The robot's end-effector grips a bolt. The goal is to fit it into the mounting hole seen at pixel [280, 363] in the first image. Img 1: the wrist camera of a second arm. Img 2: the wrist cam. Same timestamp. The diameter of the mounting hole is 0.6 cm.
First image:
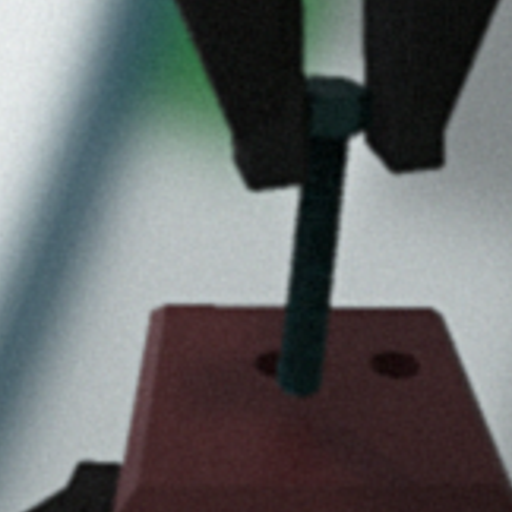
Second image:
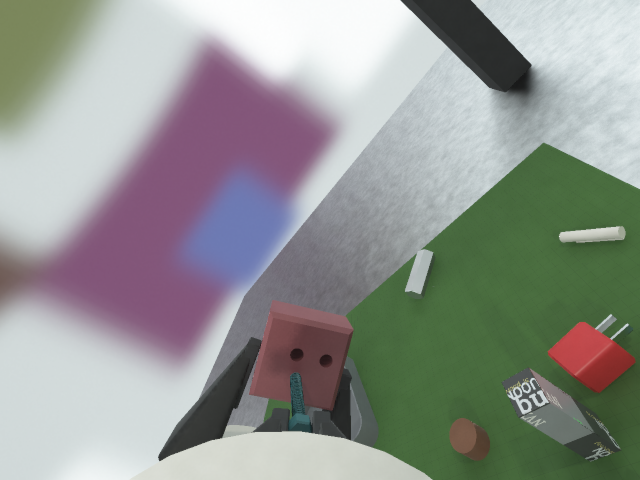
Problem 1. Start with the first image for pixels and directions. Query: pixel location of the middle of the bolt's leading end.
x=299, y=384
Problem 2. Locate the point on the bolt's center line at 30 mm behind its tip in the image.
x=330, y=116
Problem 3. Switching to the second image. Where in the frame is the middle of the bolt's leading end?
x=295, y=377
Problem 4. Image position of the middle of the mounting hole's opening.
x=296, y=354
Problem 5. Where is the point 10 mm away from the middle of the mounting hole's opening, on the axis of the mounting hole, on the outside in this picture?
x=297, y=365
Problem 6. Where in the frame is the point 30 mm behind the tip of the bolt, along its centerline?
x=299, y=426
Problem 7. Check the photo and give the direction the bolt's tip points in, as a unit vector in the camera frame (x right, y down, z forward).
[-0.13, -0.11, 0.99]
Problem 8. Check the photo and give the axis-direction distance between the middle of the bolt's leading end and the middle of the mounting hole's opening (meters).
0.0027 m
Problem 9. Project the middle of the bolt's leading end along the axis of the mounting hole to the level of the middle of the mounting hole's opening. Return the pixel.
x=295, y=374
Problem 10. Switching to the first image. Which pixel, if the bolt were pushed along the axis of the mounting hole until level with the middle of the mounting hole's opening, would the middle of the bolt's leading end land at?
x=297, y=408
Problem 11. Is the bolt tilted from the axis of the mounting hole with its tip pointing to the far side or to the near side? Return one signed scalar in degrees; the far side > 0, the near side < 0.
3
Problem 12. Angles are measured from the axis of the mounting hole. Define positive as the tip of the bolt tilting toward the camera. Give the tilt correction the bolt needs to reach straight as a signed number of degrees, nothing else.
3
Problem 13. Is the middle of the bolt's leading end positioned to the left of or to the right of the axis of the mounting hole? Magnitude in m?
right, 0.0022 m
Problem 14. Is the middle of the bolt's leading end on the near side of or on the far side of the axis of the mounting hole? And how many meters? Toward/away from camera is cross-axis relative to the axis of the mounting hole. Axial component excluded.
near side, 0.0085 m
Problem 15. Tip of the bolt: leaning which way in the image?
Left
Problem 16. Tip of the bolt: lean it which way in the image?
Right
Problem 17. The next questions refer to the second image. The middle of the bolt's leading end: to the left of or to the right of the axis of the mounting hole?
left
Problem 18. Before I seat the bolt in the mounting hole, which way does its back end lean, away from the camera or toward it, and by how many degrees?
Away from the camera, by 3 degrees.
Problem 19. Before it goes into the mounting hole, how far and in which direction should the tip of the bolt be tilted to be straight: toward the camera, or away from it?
3° away from the camera
